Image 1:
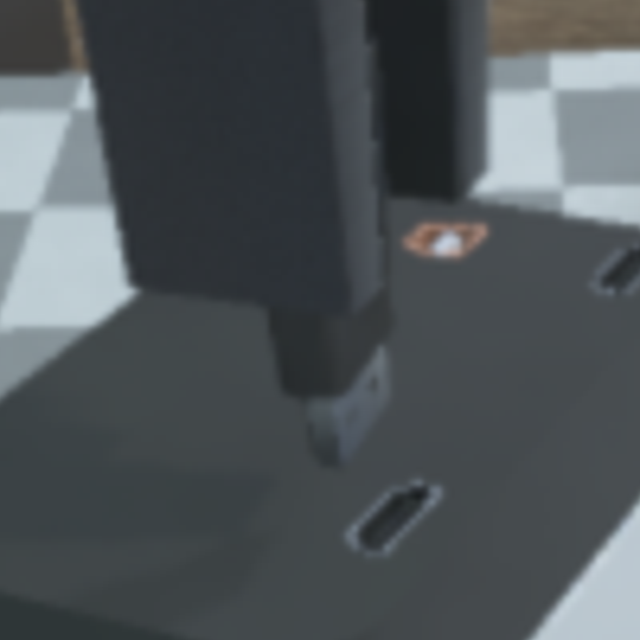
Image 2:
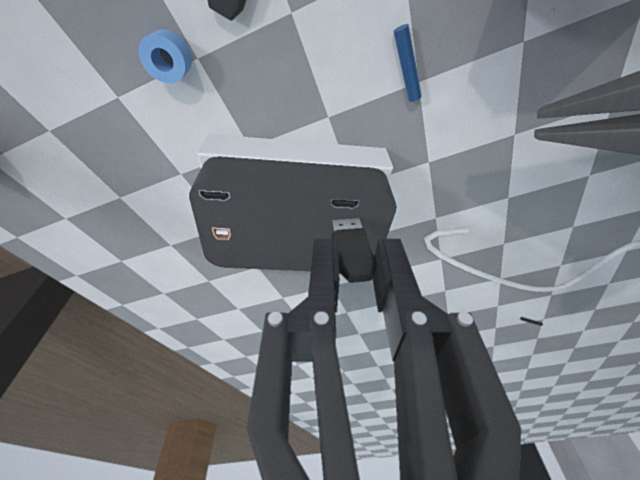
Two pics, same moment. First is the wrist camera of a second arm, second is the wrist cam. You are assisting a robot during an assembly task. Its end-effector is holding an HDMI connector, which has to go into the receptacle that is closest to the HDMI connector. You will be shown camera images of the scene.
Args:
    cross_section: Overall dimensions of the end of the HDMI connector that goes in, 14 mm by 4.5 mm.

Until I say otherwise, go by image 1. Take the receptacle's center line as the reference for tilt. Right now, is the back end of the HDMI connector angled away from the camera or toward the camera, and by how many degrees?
Toward the camera, 5 degrees

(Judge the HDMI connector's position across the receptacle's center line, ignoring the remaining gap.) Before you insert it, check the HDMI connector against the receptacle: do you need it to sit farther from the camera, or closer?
Closer

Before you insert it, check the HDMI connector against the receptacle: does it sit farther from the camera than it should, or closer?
Farther

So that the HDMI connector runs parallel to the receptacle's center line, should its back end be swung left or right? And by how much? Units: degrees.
2 degrees right

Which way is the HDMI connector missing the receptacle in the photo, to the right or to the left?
It's missing it to the left.
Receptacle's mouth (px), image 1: [391, 517]
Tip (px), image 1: [348, 431]
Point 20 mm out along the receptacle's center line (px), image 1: [378, 350]
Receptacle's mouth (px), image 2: [344, 203]
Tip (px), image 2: [345, 222]
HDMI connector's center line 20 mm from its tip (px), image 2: [352, 250]
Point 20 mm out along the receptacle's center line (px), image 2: [348, 229]
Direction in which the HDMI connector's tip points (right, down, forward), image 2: [-0.11, -0.70, 0.71]
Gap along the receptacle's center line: 9.7 mm
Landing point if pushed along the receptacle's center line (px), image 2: [343, 210]
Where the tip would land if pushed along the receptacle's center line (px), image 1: [355, 510]
